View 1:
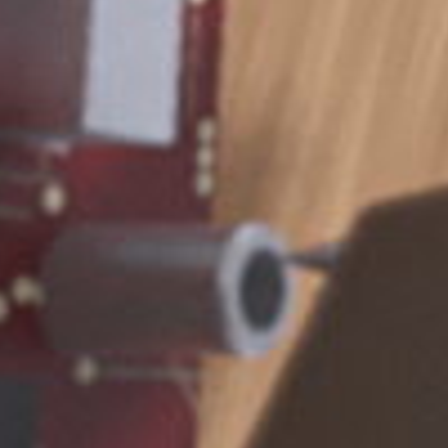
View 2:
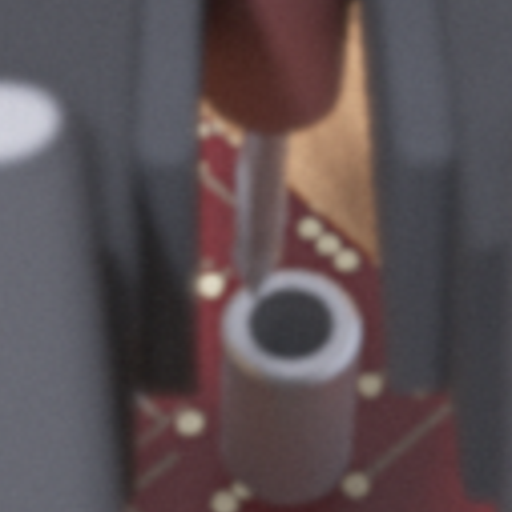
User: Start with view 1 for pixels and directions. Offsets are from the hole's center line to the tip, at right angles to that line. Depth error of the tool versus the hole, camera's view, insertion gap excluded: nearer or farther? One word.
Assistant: nearer

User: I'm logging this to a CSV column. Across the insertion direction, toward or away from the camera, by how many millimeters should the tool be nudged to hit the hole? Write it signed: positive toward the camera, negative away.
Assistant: -1.3

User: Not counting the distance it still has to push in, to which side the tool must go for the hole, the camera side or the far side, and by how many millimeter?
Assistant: To the far side, 1.3 mm.

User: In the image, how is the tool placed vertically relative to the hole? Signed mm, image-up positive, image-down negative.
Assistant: +1.7 mm

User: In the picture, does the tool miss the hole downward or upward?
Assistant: It misses upward in the picture.

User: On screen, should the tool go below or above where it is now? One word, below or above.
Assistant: below
